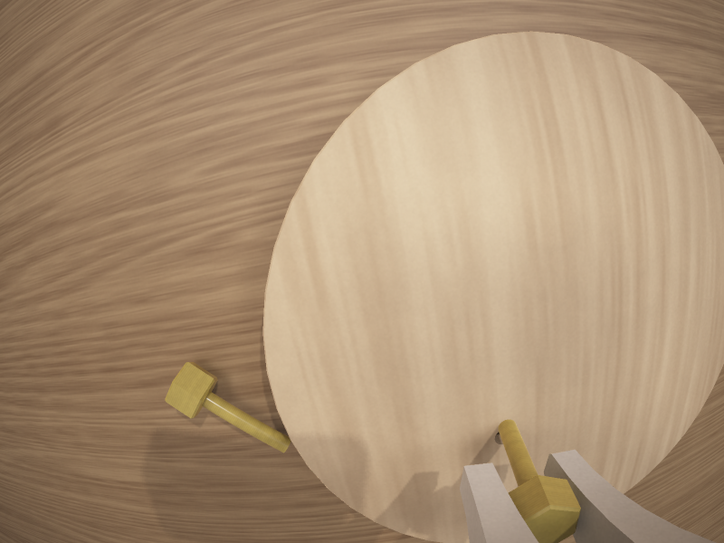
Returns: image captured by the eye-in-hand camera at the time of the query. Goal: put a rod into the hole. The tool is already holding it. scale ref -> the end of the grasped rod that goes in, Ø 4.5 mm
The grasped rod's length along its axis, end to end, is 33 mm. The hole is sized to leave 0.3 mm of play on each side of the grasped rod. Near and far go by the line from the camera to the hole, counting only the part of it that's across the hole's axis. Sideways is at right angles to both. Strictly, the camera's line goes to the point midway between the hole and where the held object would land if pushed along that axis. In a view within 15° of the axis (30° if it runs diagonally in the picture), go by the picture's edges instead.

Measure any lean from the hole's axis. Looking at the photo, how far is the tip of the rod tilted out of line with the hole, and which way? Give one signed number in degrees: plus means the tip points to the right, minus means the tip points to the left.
5°
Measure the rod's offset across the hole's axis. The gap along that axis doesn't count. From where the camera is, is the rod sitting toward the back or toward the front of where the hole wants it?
front
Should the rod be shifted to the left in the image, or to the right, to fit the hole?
It should be shifted to the left.
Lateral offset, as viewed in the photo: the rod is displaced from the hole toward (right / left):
Right
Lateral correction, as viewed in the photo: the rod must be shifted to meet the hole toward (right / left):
Left
